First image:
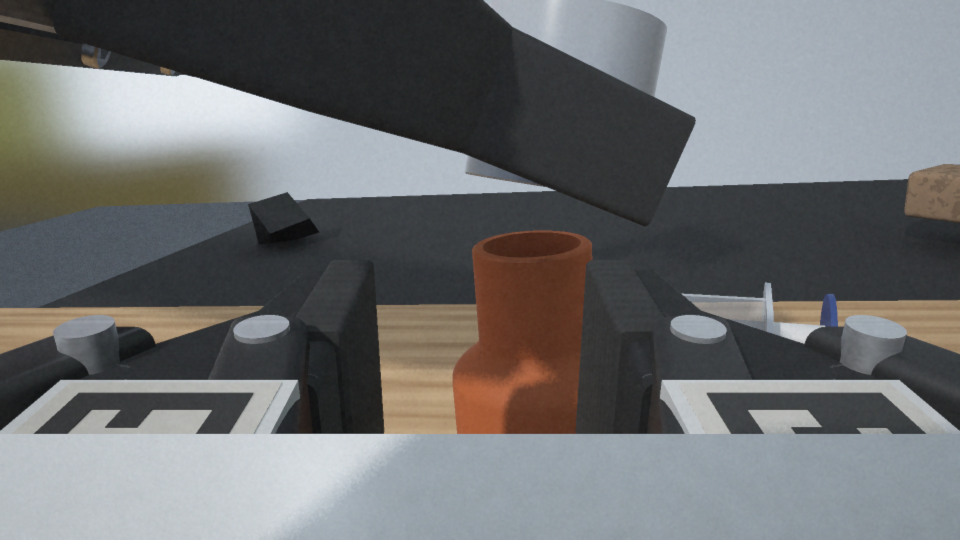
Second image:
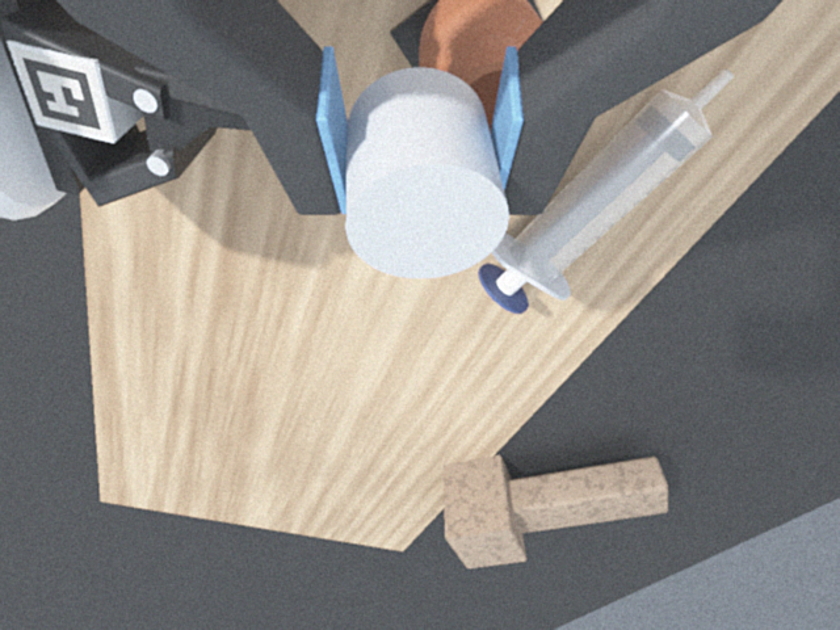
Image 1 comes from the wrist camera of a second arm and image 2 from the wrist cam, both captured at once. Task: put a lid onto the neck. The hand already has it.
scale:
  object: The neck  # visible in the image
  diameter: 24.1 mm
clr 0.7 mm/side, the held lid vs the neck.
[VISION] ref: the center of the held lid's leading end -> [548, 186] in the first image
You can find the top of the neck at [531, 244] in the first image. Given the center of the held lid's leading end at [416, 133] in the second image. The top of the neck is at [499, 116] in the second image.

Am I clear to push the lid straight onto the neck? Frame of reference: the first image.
No. Tilt the lid's rear end 12 degrees to the left and 8 degrees toward the viewer, pivoting on its leading end. Shift the lid 0.36 cm to the left and 1.86 cm away from the viewer. Then guide it straight on.
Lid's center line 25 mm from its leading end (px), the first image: [574, 30]
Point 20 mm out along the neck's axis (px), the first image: [526, 143]
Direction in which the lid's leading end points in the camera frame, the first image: [-0.15, 0.98, 0.16]
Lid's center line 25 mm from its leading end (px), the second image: [427, 222]
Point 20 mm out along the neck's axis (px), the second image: [511, 154]
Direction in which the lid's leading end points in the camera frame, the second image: [-0.08, -0.83, 0.55]
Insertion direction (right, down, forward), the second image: [0.00, -0.68, 0.73]
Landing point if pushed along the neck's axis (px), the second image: [417, 107]
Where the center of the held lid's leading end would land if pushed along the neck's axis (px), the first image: [552, 269]
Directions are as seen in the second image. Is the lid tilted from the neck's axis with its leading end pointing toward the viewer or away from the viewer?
Toward
